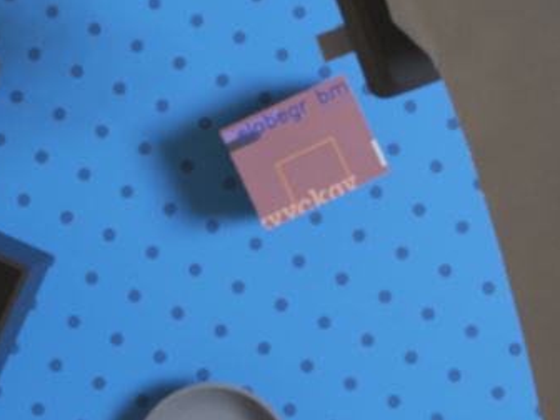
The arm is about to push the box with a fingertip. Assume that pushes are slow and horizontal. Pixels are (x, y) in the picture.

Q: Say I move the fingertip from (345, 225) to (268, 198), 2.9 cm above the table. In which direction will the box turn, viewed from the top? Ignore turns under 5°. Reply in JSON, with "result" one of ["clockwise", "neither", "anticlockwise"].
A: {"result": "clockwise"}
